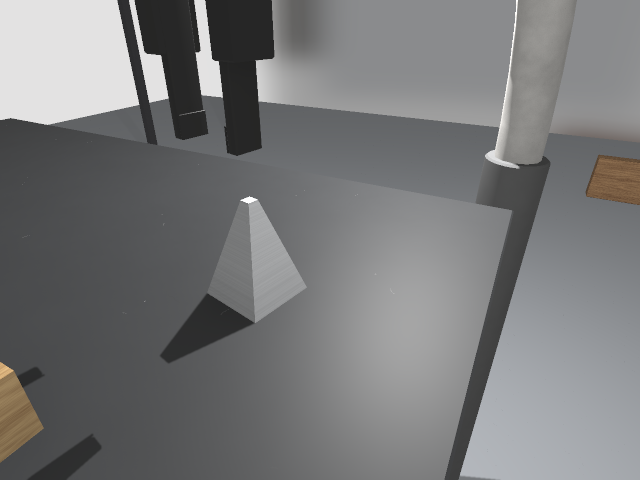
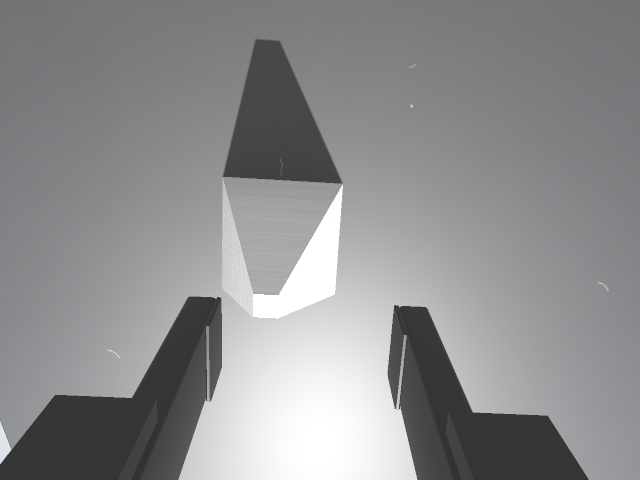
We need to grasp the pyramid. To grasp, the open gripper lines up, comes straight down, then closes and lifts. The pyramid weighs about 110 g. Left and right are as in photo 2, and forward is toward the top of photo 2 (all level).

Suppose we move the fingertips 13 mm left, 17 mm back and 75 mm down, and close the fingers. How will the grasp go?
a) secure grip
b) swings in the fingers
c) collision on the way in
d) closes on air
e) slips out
a
